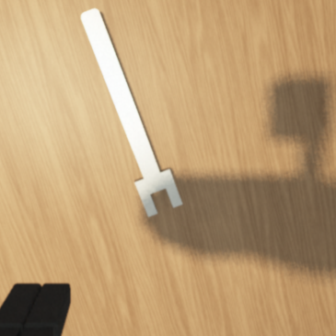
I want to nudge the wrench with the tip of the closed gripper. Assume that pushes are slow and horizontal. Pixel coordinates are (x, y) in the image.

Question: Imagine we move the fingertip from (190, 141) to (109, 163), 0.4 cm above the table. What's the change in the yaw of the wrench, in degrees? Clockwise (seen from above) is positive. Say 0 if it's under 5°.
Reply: 28
